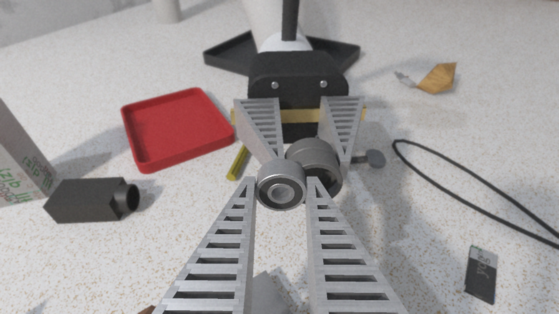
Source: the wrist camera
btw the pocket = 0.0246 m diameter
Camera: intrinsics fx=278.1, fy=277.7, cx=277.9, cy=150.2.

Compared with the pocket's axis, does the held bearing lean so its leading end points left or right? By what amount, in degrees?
right, 2°

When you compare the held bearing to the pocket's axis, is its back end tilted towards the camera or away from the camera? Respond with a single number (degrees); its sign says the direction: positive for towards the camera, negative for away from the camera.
1

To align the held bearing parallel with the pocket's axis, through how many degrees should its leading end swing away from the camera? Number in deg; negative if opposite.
-1

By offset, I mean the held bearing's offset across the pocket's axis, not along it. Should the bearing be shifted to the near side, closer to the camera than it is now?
No

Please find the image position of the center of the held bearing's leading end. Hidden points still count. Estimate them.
(281, 177)

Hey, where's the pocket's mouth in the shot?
(314, 185)

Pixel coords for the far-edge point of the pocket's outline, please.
(315, 201)

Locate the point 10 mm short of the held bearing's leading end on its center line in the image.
(281, 191)

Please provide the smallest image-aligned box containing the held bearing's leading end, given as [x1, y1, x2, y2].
[257, 158, 305, 194]

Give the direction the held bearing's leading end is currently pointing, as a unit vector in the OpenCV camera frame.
[0.01, -0.58, 0.81]

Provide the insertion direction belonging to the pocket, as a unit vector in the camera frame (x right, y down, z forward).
[-0.03, -0.60, 0.80]

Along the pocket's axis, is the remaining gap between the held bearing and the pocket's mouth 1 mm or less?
yes

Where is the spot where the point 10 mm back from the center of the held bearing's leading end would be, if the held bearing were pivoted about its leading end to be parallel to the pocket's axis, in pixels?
(281, 192)

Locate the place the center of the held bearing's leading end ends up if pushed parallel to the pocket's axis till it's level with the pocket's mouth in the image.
(281, 176)

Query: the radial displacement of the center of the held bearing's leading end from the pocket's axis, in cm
1.9 cm
